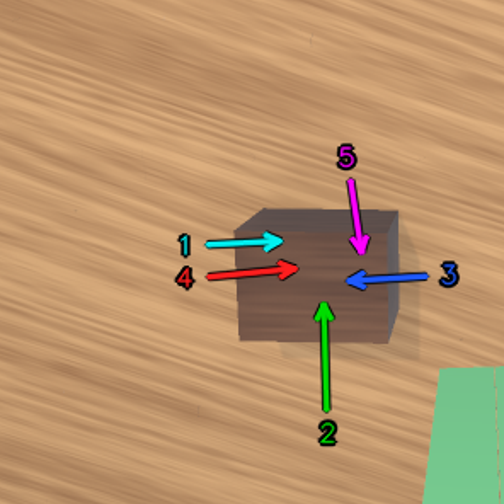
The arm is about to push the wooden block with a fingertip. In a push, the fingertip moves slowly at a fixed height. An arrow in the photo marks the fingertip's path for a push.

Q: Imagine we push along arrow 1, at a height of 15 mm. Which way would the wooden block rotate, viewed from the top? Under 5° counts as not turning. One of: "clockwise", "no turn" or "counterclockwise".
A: clockwise
